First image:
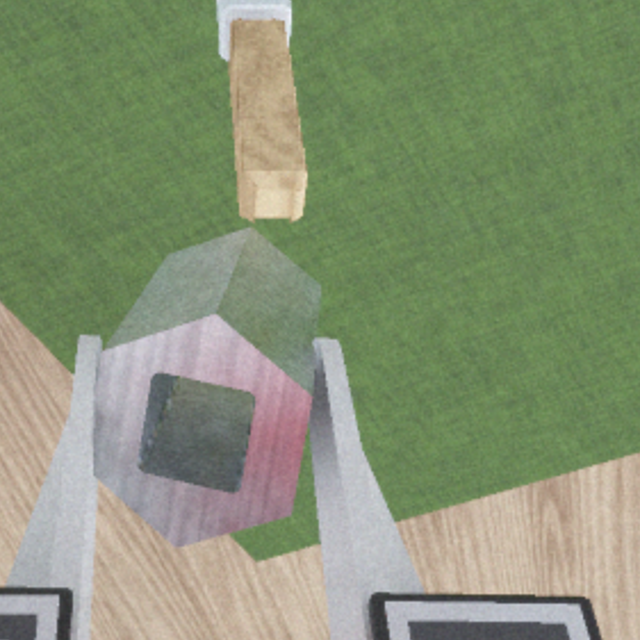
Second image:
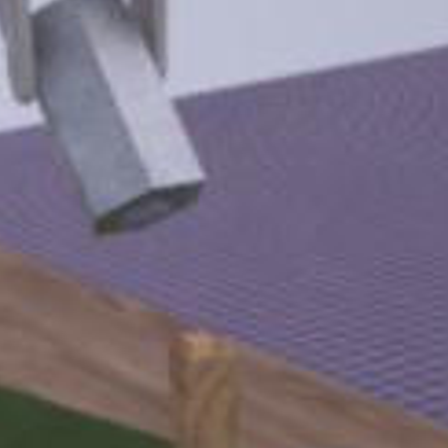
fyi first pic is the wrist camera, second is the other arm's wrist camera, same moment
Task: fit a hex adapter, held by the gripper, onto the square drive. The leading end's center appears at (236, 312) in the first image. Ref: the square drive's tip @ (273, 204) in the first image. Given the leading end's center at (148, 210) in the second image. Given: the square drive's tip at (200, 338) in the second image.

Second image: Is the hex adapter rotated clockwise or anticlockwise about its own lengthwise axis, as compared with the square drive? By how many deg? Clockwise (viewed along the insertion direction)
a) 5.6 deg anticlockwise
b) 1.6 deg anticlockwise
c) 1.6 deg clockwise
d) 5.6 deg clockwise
d

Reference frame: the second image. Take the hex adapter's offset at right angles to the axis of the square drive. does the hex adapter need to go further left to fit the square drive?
no

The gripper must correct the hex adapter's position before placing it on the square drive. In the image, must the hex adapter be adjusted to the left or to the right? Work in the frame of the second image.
To the right

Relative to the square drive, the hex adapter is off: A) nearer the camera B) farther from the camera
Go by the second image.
B

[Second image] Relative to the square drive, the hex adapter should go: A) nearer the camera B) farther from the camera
A

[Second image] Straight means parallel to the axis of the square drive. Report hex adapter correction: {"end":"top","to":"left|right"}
{"end":"top","to":"right"}

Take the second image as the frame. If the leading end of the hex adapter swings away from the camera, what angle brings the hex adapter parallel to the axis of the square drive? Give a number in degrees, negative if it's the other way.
29.2
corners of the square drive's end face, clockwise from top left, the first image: (249, 184), (302, 185), (297, 223), (245, 222)
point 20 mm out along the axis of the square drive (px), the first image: (285, 309)
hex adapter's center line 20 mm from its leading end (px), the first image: (219, 363)
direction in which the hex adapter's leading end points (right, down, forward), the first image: [0.17, -0.07, 0.98]
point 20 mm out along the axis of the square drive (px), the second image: (194, 230)
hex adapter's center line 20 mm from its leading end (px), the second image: (106, 111)
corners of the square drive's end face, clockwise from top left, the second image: (172, 334), (214, 328), (230, 341), (187, 348)
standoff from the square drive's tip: 23.8 mm
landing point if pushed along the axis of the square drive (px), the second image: (157, 337)
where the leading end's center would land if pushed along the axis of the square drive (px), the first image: (228, 185)

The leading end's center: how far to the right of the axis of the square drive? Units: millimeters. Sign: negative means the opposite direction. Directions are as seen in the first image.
-6.3

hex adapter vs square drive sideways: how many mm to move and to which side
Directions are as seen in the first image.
6.3 mm, right
